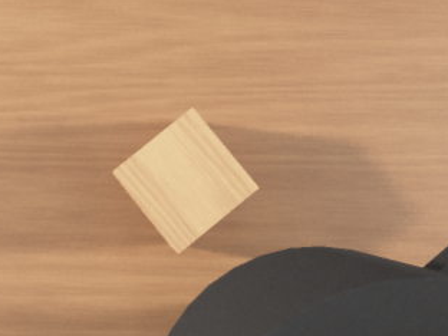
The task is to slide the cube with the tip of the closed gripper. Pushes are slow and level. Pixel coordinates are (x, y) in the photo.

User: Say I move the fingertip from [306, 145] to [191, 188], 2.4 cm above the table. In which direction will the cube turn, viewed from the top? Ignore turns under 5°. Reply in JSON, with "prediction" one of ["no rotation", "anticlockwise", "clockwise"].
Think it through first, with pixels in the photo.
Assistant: In the photo, it goes mostly left.
The center of mass is at [179, 180].
The push's line passes below the center of mass.
Pushing left, below the center of mass, turns it clockwise.
Answer: {"prediction": "clockwise"}
